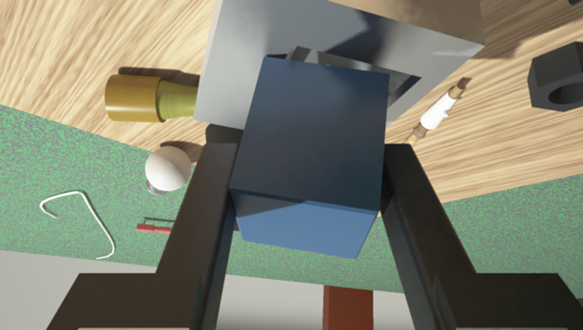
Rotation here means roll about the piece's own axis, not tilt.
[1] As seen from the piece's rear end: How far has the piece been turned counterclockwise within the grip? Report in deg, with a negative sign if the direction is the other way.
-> -1
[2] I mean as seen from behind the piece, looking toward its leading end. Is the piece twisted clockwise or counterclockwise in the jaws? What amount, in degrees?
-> Clockwise, 1 degree
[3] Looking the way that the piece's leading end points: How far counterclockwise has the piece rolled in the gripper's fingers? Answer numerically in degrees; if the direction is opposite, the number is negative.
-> -1
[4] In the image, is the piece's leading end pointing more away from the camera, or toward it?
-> Away
